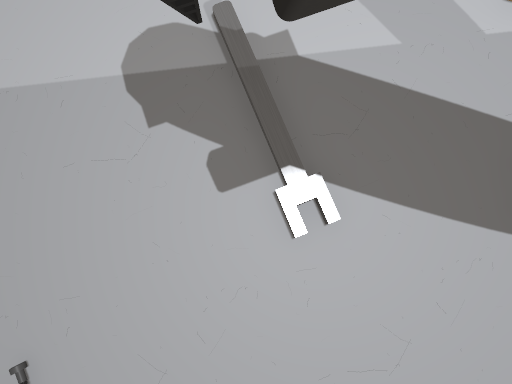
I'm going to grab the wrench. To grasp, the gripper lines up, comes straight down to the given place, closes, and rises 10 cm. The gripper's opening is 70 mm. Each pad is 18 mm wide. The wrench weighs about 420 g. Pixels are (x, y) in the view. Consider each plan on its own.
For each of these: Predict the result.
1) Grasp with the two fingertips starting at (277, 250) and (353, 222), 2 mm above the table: It swings in the fingers, since they grip too far from its center of mass.
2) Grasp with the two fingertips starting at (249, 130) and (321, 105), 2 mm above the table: It's held firmly, and lifts cleanly.
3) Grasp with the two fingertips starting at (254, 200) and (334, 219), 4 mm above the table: A finger hits the wrench on the way in.
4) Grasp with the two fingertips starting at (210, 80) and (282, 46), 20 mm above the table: The fingers miss it, and close on air.
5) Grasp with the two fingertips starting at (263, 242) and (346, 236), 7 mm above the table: It swings in the fingers, since they grip too far from its center of mass.
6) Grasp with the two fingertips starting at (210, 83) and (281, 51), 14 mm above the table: The fingers miss it, and close on air.
